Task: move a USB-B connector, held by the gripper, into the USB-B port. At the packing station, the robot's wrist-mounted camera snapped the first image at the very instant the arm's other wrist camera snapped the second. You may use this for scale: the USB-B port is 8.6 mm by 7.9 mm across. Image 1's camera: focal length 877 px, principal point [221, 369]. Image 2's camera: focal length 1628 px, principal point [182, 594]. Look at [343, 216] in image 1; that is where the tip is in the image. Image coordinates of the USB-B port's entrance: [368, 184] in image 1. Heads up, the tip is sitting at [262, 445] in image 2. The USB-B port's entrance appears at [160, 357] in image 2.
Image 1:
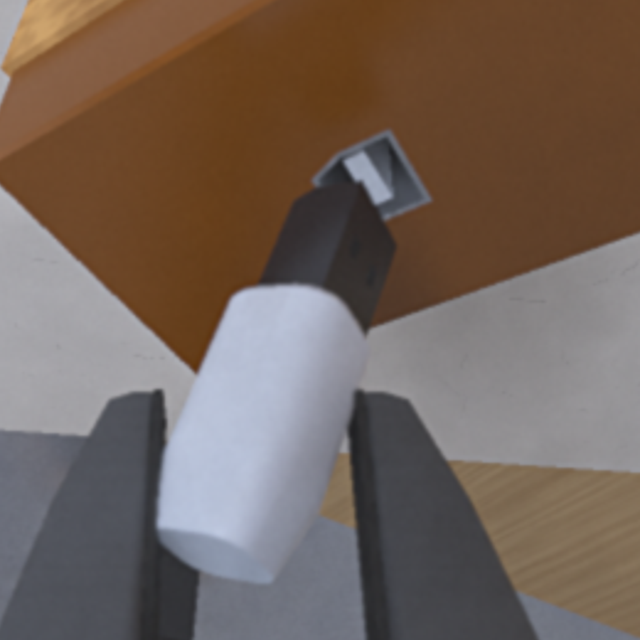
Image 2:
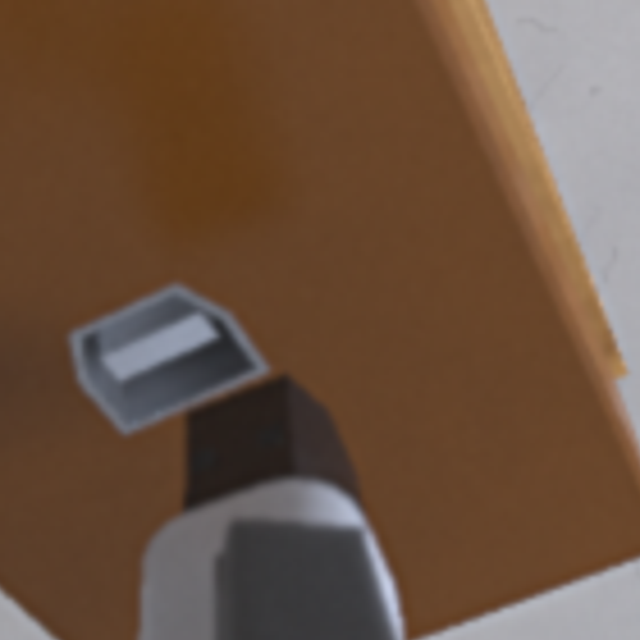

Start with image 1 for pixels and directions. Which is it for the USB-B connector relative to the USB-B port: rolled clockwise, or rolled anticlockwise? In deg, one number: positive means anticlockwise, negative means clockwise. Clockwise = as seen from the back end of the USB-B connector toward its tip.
-4
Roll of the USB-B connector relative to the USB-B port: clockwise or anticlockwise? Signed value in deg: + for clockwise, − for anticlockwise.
4
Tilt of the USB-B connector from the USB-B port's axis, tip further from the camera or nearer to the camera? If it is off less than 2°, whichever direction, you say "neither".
Nearer
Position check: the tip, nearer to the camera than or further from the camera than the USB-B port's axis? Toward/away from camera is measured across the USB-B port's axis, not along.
Nearer
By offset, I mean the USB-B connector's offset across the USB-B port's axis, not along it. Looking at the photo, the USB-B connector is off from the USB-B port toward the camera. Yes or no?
Yes
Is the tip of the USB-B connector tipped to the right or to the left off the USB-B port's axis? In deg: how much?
17° right
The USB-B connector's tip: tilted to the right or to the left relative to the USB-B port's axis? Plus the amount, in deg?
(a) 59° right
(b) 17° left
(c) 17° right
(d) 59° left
c
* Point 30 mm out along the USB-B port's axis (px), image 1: [381, 437]
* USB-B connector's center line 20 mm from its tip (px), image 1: [270, 407]
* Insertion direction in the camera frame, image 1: [0.07, -0.77, 0.63]
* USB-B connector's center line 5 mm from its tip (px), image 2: [265, 498]
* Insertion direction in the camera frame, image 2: [-0.12, -0.80, 0.59]
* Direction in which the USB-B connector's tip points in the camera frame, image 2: [0.01, -0.60, 0.80]
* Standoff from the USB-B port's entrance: 9.5 mm
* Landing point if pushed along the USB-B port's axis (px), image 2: [237, 318]
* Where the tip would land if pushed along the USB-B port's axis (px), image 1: [341, 149]
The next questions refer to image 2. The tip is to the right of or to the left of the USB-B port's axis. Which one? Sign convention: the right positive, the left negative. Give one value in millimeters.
4.7
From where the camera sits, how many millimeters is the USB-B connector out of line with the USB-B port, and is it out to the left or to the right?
4.7 mm, to the right
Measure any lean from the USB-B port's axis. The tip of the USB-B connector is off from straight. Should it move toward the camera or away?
toward
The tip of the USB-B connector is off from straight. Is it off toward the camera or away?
away
